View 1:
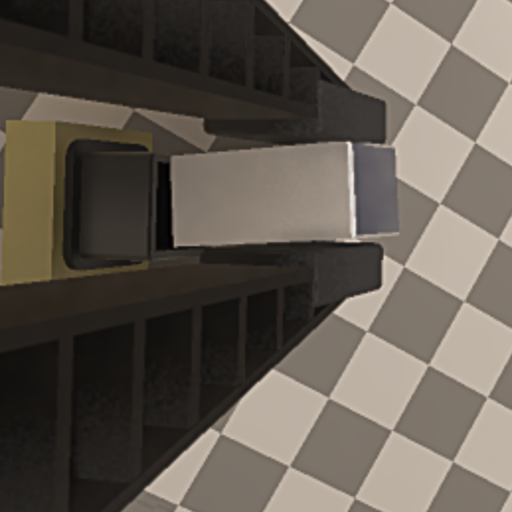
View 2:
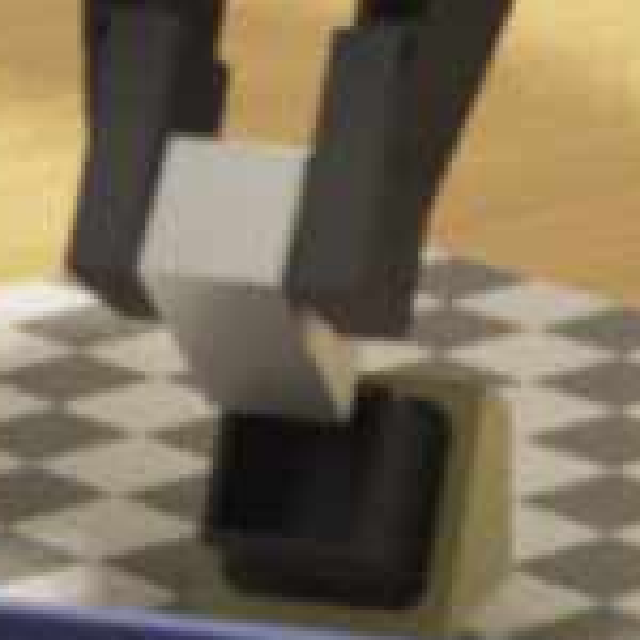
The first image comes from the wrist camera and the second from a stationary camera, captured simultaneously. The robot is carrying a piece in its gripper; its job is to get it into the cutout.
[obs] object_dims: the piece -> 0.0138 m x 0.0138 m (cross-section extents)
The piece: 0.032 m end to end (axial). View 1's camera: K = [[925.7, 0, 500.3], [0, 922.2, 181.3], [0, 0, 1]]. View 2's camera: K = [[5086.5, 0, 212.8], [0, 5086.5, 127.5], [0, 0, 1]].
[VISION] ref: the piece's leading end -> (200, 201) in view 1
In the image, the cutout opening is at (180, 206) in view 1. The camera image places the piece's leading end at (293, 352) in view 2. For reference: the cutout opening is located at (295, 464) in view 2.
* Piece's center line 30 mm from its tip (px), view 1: (365, 190)
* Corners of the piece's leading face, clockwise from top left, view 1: (170, 159), (224, 162), (227, 240), (173, 243)
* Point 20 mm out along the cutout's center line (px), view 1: (290, 209)
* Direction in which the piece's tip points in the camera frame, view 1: [-0.93, 0.06, 0.37]
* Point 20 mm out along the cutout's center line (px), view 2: (230, 411)
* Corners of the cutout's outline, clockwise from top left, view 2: (237, 385), (378, 398), (353, 544), (212, 529)
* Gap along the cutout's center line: 8.8 mm
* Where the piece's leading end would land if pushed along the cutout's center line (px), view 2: (320, 376)
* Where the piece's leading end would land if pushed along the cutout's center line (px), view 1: (150, 200)

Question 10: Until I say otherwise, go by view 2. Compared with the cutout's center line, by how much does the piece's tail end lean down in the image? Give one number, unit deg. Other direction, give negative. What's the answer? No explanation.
-9

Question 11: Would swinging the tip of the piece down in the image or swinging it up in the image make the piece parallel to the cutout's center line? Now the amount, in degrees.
Up, 9°

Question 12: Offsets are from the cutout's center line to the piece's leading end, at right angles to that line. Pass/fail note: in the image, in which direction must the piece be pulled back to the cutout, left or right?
Left

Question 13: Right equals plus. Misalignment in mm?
2.6 mm

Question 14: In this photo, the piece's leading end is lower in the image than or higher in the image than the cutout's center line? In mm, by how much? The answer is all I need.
Higher, 8.7 mm

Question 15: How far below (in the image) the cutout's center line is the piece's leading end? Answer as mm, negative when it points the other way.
-8.7

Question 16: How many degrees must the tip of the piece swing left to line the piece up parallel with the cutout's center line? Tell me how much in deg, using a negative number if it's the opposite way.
-6

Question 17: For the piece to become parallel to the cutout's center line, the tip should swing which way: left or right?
Right

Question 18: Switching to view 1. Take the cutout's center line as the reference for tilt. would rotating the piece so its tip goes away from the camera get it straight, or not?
no

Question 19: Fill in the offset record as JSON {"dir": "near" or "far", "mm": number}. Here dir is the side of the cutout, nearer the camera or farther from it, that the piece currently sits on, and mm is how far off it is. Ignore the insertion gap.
{"dir": "near", "mm": 9.0}
